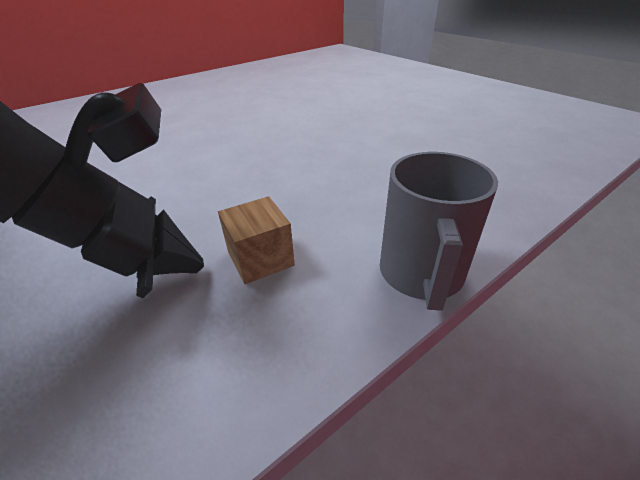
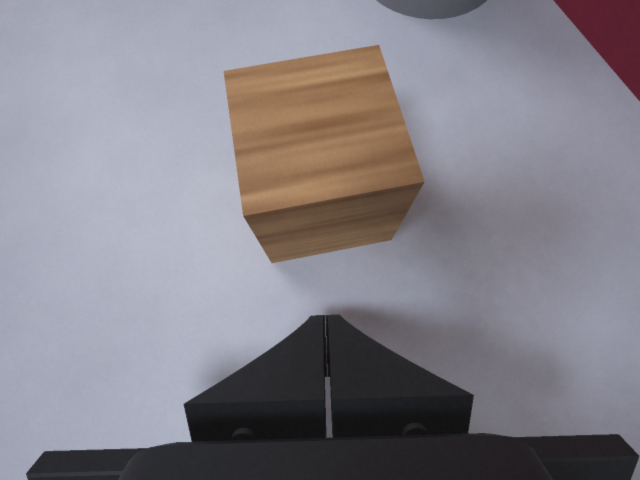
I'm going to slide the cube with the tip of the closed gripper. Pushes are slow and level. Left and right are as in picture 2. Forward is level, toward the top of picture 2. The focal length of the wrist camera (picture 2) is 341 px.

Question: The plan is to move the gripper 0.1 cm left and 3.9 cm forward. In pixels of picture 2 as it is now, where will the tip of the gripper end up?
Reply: (321, 229)

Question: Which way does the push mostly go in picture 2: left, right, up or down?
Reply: up

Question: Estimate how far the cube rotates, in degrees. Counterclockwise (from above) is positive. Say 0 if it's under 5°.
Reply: 0

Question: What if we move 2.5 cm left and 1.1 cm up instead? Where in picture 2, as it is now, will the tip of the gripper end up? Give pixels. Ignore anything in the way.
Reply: (251, 324)
